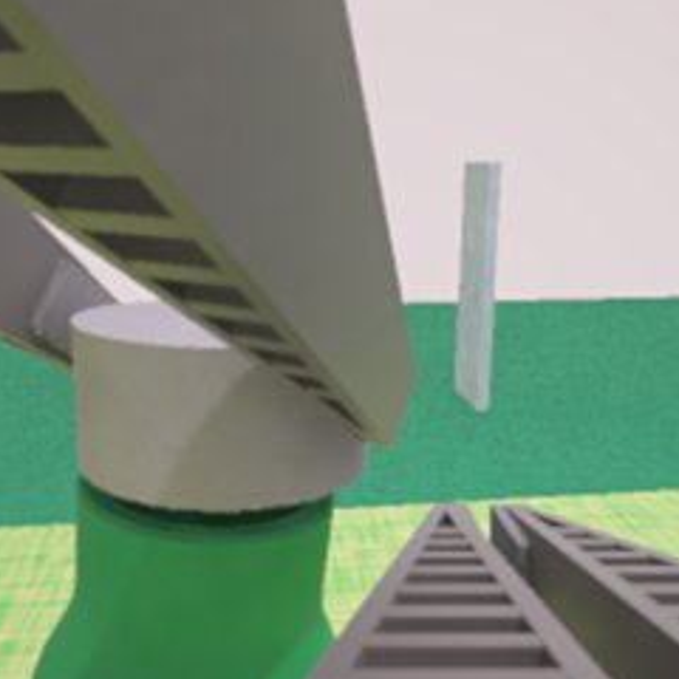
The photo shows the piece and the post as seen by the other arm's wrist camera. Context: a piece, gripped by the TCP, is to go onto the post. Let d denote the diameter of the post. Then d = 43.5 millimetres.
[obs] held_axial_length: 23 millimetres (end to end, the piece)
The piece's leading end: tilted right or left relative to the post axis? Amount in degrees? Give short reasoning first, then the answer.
Leading end at (227, 457)
10 mm back along its center line: (227, 399)
If it were straight, that would be at (232, 400)
The difference has a component of 4.8 px left
At about 6.14 px/mm, that's 4.8 / 6.14 = 0.8 mm
Its back end leans asin(0.8 / 10) = 5° that way, so its leading end points right
=> right, 5°
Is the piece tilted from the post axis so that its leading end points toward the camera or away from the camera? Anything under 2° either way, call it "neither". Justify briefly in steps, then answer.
If it were straight, the piece would be seen about 68° from end-on
It's seen about 71° from end-on
Its back end leans 71 - 68 = 3° away from the camera, so its leading end points toward the camera
=> toward
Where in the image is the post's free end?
(210, 479)
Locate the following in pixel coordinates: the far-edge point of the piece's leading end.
(230, 418)
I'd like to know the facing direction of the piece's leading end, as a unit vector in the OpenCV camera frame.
[-0.05, 0.96, 0.29]
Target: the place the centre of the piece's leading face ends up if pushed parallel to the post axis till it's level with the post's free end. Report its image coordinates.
(225, 482)
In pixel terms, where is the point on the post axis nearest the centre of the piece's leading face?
(212, 454)
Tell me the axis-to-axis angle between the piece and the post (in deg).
6°
